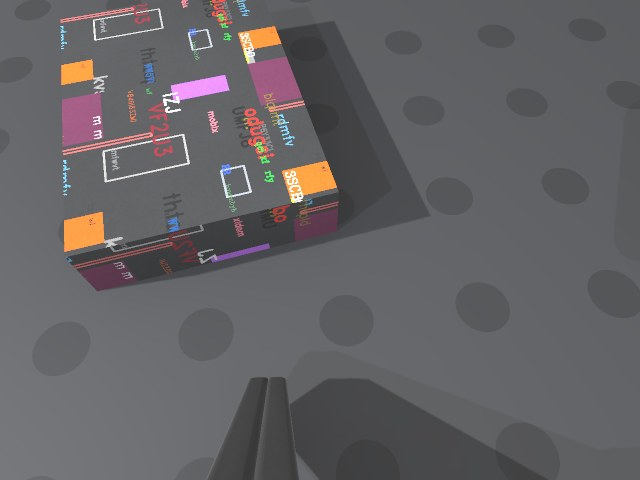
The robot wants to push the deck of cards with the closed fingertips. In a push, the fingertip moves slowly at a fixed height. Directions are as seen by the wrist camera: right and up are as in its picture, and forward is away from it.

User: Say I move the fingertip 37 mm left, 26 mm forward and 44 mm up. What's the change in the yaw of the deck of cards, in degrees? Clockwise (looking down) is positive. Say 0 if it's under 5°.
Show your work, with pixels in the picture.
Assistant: The push goes from (269, 396) to (135, 190).
In the picture, it goes mostly up.
The center of mass is at (188, 117). Projected to the push's height, it's at (190, 122).
The push's line passes left of the center of mass.
Pushing up, left of the center of mass, turns it clockwise.
Answer: 18
